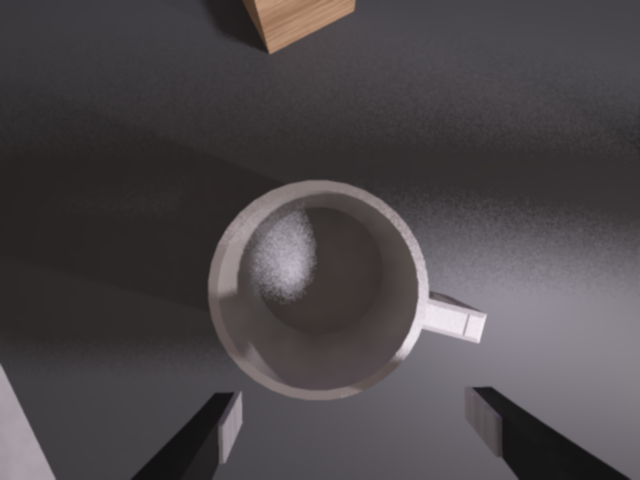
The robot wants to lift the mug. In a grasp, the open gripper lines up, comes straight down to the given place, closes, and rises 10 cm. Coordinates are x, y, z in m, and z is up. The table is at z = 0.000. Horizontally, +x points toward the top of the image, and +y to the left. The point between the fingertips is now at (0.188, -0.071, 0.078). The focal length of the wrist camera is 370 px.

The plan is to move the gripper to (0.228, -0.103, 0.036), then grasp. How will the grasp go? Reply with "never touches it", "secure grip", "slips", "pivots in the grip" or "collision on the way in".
secure grip

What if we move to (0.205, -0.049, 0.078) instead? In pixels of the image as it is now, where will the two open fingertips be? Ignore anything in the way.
(179, 357) and (402, 352)

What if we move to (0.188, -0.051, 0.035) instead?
(218, 365) and (386, 361)

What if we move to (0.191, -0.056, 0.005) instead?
(242, 340) and (386, 337)

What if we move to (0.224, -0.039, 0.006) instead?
(212, 280) and (356, 277)

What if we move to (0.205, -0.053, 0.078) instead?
(190, 358) and (412, 353)

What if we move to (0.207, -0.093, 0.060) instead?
(303, 338) and (499, 334)

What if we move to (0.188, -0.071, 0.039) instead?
(259, 368) and (432, 364)

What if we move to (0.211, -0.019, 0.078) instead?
(96, 340) and (318, 335)
